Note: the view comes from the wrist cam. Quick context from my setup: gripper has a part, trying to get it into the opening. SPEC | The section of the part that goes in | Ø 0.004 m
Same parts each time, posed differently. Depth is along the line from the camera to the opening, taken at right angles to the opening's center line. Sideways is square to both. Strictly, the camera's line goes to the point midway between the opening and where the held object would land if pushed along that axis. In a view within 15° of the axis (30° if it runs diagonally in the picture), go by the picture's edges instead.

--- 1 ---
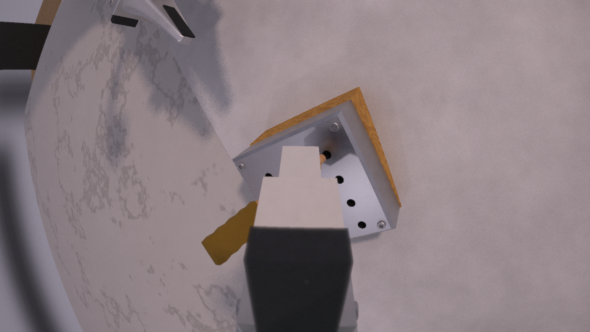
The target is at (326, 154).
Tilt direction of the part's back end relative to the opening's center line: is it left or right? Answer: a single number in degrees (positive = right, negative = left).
-11
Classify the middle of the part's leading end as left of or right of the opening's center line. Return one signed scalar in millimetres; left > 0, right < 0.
1
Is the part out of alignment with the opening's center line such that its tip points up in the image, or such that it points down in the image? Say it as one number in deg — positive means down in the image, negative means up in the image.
-4
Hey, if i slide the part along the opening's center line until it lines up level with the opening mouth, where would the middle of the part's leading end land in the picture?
(324, 155)

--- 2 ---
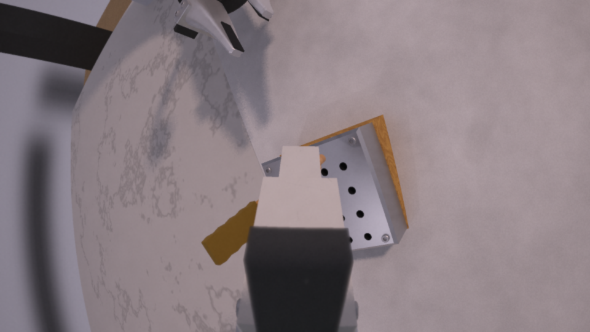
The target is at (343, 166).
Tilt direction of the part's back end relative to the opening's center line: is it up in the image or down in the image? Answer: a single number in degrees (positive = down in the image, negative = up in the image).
9
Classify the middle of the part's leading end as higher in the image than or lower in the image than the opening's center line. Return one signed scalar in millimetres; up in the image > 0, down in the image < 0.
9
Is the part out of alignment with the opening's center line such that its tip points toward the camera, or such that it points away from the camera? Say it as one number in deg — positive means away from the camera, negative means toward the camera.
-8
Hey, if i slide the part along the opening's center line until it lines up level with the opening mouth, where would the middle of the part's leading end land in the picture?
(340, 149)

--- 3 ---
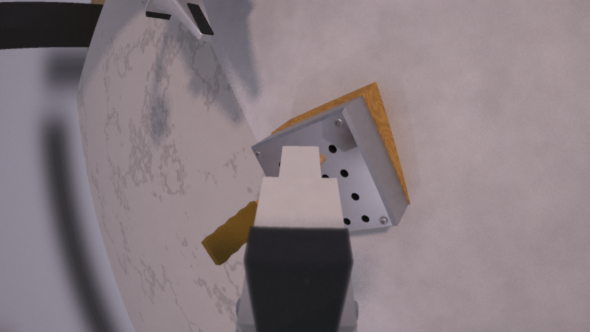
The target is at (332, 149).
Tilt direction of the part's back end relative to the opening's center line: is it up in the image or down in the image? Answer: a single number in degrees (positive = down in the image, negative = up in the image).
0
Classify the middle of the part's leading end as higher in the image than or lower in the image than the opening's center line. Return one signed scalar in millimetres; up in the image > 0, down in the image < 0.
0
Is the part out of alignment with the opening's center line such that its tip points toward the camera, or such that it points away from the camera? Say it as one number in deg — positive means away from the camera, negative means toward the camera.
0
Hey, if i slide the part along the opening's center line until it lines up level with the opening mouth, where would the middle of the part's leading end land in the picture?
(332, 149)

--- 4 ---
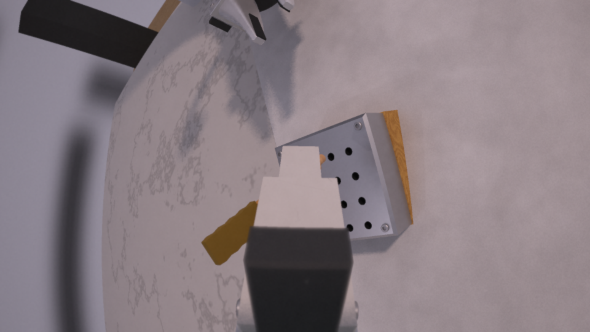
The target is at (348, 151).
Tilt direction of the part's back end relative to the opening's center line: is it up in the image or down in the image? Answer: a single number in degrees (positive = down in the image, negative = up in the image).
18
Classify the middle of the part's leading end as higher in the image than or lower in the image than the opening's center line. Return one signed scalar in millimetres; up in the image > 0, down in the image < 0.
-1
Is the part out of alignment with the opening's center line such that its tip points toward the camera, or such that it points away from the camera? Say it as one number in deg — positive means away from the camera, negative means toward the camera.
1
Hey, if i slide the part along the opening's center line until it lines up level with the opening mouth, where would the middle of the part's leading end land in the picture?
(351, 152)

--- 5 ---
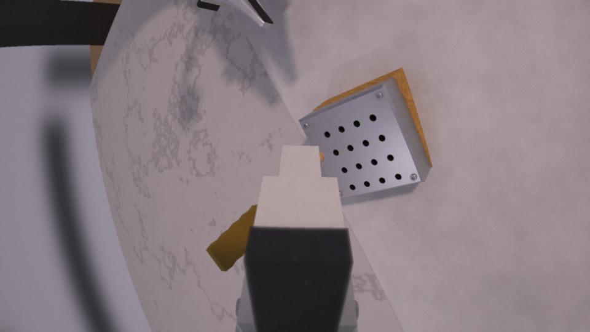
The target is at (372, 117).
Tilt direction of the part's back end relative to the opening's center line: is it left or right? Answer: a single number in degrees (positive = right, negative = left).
2
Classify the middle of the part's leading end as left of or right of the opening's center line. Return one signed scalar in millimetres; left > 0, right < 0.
4
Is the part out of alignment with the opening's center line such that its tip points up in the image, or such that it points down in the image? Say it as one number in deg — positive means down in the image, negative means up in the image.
-3
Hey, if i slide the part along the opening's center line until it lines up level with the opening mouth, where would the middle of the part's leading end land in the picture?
(366, 117)

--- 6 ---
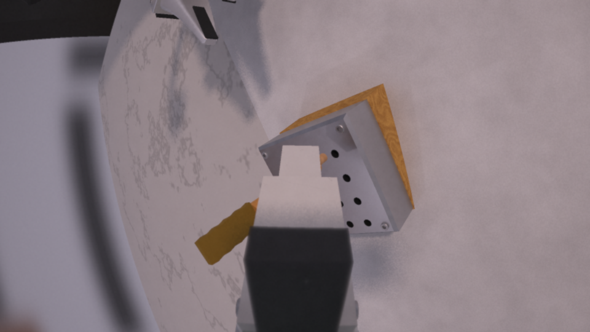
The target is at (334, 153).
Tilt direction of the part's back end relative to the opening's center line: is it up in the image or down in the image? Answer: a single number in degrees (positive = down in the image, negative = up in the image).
0
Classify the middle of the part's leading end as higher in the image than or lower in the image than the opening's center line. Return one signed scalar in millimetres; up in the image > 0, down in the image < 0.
2
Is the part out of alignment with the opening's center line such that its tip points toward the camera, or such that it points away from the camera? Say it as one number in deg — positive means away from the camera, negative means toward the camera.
0
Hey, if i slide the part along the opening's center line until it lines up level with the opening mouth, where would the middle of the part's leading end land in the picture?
(335, 147)

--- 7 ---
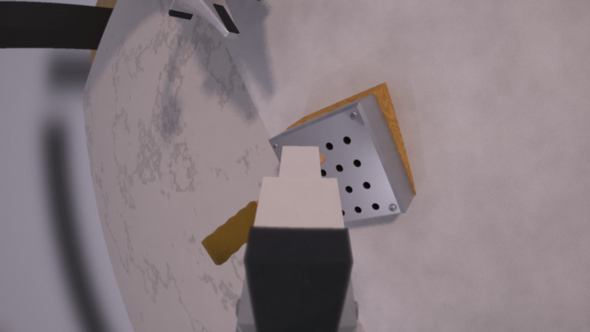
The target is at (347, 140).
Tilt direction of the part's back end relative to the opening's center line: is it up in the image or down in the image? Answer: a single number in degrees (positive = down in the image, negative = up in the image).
2
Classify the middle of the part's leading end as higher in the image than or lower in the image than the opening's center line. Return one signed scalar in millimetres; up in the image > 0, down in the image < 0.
1
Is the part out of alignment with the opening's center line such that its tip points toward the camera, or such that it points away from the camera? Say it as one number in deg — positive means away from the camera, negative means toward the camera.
-1
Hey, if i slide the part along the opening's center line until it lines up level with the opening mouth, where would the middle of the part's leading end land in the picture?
(347, 138)

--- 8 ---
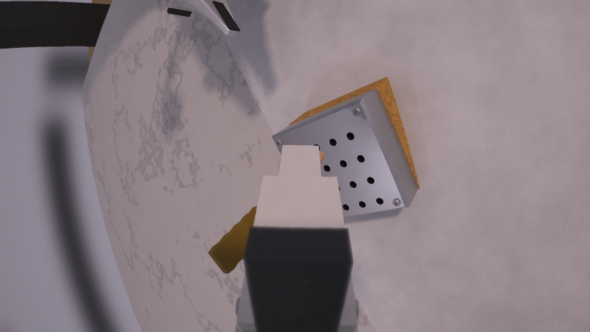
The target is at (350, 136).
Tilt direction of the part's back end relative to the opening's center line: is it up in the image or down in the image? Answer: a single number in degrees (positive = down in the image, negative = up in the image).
4
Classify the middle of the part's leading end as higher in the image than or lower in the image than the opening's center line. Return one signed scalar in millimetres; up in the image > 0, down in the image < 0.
3
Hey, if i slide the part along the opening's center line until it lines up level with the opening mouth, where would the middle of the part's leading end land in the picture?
(347, 132)
